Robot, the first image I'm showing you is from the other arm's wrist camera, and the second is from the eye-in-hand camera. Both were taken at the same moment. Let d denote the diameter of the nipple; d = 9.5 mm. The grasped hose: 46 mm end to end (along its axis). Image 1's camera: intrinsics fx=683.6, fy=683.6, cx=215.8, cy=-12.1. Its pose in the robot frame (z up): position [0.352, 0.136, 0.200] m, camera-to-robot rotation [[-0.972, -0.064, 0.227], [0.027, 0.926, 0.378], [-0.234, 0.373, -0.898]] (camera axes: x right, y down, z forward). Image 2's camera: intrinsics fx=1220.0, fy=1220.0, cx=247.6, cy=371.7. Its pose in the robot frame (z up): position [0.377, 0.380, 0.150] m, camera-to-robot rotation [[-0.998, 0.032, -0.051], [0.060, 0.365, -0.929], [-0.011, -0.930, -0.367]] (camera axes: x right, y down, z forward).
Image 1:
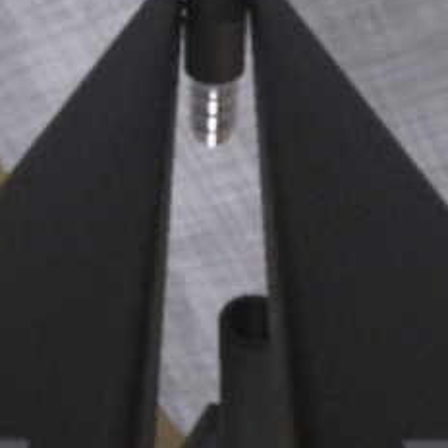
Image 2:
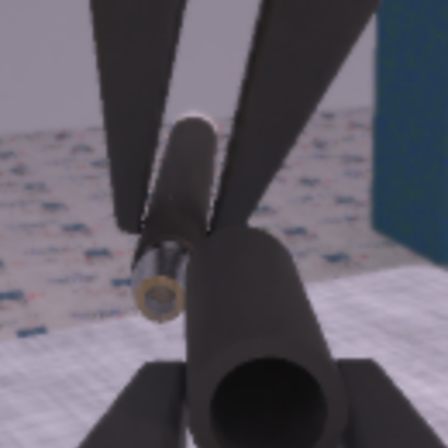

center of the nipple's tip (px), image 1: (212, 133)
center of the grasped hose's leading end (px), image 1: (254, 319)
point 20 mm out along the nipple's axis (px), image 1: (209, 214)
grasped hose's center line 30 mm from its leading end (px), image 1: (253, 436)
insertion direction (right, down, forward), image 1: [0.03, -0.91, -0.42]
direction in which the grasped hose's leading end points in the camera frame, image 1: [-0.01, -0.95, -0.33]
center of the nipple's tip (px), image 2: (160, 299)
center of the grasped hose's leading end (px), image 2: (240, 281)
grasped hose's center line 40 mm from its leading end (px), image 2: (263, 391)
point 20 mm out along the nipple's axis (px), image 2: (149, 351)
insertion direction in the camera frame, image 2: [0.00, -0.40, 0.92]
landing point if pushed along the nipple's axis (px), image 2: (242, 210)
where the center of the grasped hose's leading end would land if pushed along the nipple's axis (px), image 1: (263, 191)
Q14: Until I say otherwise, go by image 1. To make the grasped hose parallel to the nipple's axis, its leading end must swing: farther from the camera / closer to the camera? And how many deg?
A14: closer, 6 degrees
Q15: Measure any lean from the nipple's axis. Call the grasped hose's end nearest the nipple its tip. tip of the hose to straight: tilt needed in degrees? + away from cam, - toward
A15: -6°
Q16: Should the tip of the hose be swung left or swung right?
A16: It should be swung right.
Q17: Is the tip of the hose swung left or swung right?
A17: It's swung left.
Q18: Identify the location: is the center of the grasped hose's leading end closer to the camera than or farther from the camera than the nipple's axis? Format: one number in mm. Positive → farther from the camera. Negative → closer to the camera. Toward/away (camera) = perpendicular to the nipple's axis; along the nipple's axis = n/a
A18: -15.2
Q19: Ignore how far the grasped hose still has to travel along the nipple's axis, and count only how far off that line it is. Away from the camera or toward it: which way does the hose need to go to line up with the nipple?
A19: away
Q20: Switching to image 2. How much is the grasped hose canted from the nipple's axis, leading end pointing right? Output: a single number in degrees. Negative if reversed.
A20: -3
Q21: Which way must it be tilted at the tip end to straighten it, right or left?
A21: right
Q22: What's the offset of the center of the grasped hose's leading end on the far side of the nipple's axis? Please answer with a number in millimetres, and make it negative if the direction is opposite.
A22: -15.0
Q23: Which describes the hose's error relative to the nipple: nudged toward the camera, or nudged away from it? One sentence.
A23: It's nudged toward the camera.
